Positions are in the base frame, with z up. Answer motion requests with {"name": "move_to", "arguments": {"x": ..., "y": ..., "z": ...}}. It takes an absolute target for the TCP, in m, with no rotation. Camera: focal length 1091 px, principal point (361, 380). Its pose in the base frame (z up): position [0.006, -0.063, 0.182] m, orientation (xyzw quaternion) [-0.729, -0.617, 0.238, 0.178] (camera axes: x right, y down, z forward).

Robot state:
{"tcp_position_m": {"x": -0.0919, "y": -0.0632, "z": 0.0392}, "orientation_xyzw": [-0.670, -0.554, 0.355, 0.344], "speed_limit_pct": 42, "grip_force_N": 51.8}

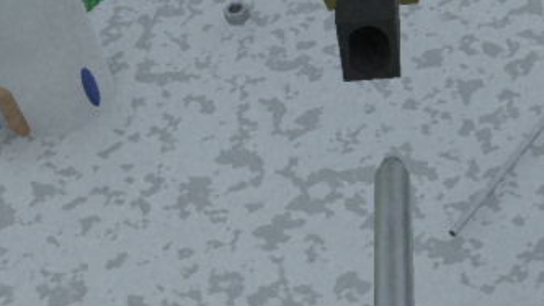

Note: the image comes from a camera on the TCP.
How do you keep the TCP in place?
{"name": "move_to", "arguments": {"x": -0.0919, "y": -0.0632, "z": 0.0392}}
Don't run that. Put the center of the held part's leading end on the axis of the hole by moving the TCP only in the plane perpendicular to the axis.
{"name": "move_to", "arguments": {"x": -0.0925, "y": -0.0673, "z": 0.0429}}
